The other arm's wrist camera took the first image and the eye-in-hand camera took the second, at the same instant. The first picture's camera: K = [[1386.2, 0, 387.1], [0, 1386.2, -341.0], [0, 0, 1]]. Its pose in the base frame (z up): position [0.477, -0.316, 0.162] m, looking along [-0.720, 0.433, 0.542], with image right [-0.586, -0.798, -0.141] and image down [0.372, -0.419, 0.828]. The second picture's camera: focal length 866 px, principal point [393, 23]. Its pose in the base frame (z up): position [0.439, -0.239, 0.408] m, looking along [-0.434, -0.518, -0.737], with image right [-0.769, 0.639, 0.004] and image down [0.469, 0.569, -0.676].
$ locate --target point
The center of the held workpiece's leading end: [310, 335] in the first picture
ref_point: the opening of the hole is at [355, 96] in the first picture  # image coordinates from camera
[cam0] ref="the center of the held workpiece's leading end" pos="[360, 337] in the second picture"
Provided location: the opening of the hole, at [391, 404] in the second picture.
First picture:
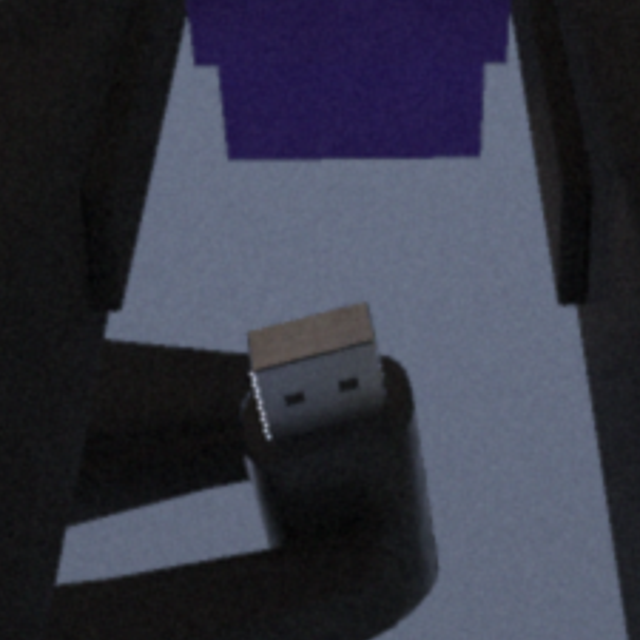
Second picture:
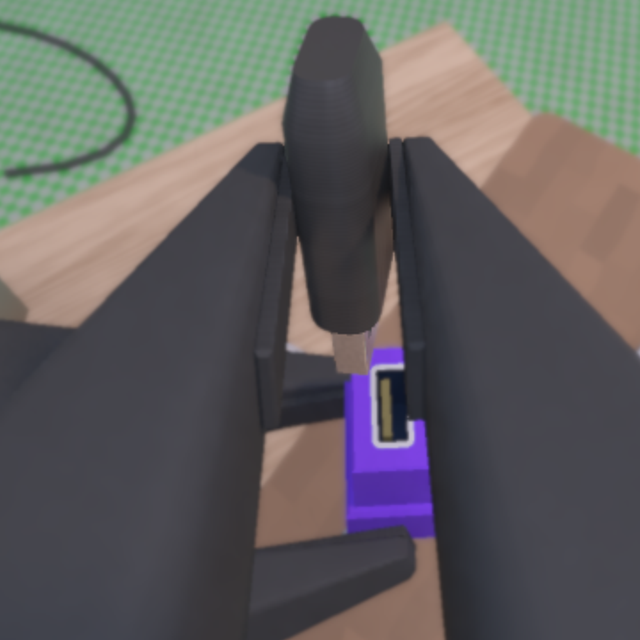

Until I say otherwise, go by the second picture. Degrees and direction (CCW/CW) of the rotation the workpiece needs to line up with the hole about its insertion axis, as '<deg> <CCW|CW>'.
11 CCW
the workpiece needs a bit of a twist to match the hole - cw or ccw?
ccw
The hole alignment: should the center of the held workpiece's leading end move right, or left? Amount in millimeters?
Right, 5 mm
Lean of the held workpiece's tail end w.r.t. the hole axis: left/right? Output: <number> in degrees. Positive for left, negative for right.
2
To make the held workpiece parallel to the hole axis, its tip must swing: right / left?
Left
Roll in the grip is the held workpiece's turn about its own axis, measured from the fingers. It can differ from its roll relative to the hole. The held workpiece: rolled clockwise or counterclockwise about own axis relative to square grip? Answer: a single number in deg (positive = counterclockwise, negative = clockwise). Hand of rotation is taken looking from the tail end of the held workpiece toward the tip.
-12
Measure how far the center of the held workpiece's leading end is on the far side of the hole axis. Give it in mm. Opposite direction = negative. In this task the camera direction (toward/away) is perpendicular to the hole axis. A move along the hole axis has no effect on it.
-5
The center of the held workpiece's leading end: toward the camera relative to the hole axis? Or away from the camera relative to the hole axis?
Toward
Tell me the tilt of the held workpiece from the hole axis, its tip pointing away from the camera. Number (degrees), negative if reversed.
-5
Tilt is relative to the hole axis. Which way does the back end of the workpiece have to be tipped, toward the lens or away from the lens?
Toward the lens
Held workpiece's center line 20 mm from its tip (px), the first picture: [334, 451]
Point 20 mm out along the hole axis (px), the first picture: [359, 236]
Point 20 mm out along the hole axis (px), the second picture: [391, 338]
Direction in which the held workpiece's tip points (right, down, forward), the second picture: [0.04, 0.83, 0.56]
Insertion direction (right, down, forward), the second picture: [0.00, 0.78, 0.63]
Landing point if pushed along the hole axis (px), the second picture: [364, 434]
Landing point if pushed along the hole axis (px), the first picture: [298, 141]
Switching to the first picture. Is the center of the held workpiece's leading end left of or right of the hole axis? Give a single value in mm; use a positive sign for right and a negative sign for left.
-5
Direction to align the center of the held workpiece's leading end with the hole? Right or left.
Right
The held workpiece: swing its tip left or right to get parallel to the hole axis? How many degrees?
Right, 5 degrees
